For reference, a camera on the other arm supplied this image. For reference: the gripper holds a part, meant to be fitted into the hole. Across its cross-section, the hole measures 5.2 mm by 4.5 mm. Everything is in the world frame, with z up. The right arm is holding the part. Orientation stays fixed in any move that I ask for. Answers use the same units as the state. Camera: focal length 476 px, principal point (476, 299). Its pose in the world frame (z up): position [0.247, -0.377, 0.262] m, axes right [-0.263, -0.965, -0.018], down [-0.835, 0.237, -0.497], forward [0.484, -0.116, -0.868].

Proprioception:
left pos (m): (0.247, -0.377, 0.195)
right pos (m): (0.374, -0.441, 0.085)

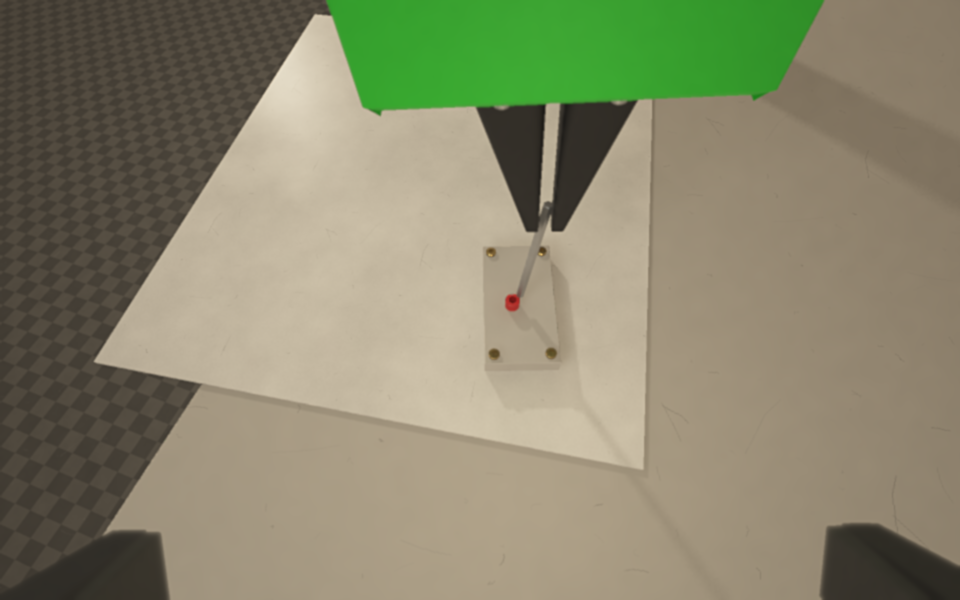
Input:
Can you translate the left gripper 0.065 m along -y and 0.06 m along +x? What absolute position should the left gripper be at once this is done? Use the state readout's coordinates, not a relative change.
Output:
(0.307, -0.442, 0.195)

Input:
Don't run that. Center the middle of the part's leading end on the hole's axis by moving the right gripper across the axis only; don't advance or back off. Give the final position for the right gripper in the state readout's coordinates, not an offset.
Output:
(0.372, -0.436, 0.085)
